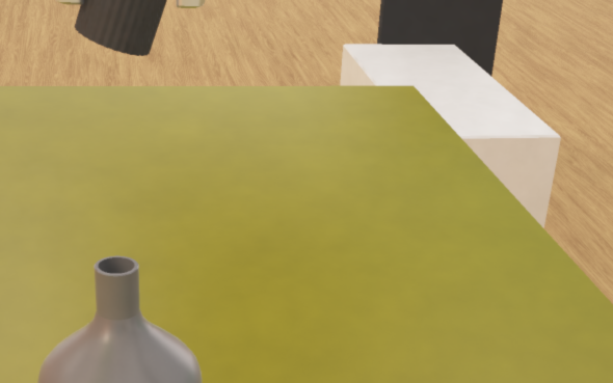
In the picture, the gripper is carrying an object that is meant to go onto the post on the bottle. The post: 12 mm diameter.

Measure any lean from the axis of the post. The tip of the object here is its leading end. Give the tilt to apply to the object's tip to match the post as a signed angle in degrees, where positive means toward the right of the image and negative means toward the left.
+19°
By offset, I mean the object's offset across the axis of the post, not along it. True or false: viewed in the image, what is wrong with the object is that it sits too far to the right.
True
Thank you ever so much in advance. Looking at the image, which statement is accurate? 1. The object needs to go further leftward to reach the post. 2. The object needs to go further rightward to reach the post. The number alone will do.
1
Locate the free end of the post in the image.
(116, 265)
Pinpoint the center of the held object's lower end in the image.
(112, 39)
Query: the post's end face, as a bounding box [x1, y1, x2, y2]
[94, 255, 138, 275]
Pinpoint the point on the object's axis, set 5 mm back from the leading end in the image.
(118, 19)
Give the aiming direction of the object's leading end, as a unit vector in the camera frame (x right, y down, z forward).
[-0.37, 0.84, 0.40]
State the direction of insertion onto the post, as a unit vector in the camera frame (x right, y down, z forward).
[-0.05, 0.87, 0.49]
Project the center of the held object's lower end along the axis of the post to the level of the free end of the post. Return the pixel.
(120, 265)
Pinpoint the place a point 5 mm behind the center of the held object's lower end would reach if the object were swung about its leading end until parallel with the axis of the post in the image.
(111, 18)
